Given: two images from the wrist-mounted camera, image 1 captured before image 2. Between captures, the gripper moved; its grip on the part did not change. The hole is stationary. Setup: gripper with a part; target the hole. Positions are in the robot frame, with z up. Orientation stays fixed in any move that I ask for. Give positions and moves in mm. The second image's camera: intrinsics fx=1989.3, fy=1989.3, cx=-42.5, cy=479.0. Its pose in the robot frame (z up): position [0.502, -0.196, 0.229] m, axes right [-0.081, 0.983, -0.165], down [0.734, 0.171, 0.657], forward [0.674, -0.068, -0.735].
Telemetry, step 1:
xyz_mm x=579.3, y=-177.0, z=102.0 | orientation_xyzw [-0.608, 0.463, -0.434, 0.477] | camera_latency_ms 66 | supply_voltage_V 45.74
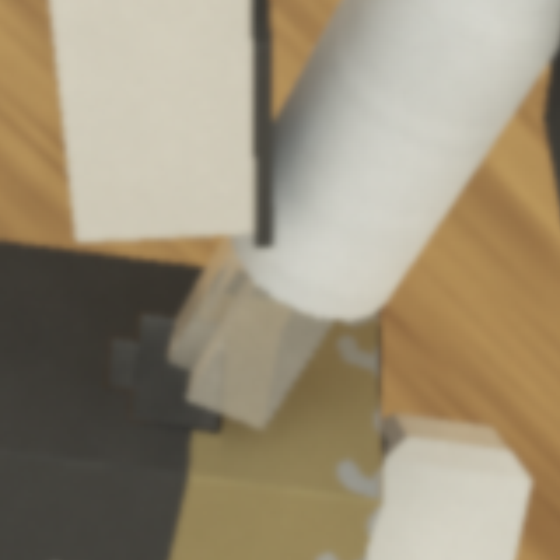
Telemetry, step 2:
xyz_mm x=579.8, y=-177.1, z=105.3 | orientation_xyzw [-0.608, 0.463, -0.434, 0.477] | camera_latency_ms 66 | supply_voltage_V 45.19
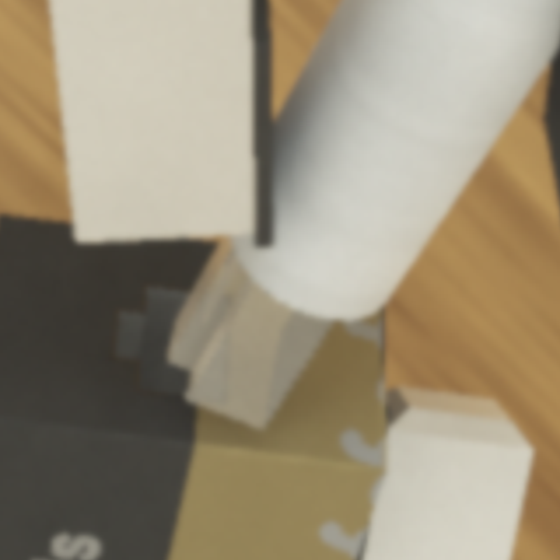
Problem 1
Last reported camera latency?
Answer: 66 ms
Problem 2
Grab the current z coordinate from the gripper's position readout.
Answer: 105.3 mm
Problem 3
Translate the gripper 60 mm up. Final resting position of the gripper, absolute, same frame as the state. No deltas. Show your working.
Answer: Now at x=579.8, y=-177.1, z=105.3
Move by x=0.0, y=0.0, z=60.0
x: 579.8 + 0.0 = 579.8
y: -177.1 + 0.0 = -177.1
z: 105.3 + 60.0 = 165.3
So: x=579.8, y=-177.1, z=165.3
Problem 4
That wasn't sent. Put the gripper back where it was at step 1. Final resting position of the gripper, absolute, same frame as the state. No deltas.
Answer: x=579.3, y=-177.0, z=102.0
